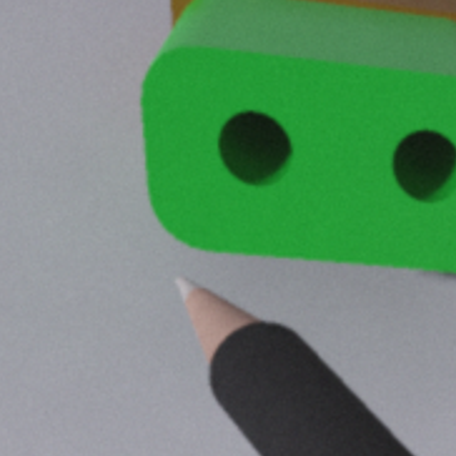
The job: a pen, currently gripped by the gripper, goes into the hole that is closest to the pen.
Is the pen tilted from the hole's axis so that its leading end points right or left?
left

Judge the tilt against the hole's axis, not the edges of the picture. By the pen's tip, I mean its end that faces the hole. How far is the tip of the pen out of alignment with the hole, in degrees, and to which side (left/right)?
22 degrees, left

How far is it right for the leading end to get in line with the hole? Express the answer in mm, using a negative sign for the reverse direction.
2.7

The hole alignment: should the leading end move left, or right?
right

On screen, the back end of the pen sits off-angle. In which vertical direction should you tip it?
Up

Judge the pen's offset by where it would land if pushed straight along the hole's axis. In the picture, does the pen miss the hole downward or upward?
It misses upward in the picture.
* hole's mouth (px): [255, 149]
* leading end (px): [181, 280]
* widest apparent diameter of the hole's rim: 80 px
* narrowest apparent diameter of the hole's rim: 70 px
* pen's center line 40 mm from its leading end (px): [322, 442]
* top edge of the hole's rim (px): [248, 110]

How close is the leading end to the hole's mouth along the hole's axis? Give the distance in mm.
Hard to tell when looking along the axis: about 71 to 97 mm. A side view would settle it.
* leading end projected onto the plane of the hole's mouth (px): [232, 119]
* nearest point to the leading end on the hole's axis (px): [215, 319]
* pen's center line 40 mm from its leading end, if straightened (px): [136, 424]
